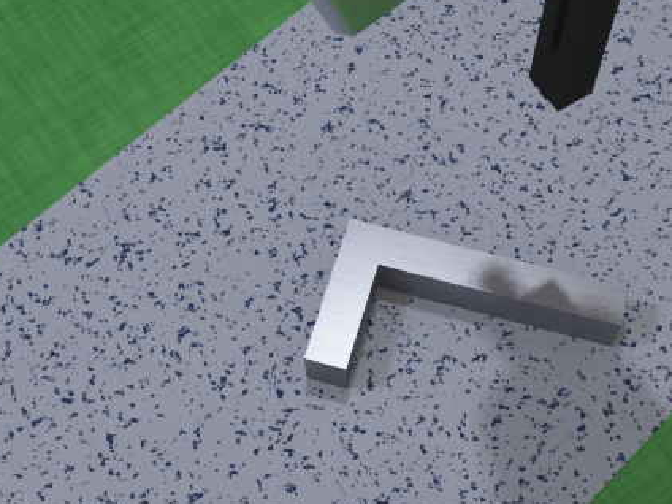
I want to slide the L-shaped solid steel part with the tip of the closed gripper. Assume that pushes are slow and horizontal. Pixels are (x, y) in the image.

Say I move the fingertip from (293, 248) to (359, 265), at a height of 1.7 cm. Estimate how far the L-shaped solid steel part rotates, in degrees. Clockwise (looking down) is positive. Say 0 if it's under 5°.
0
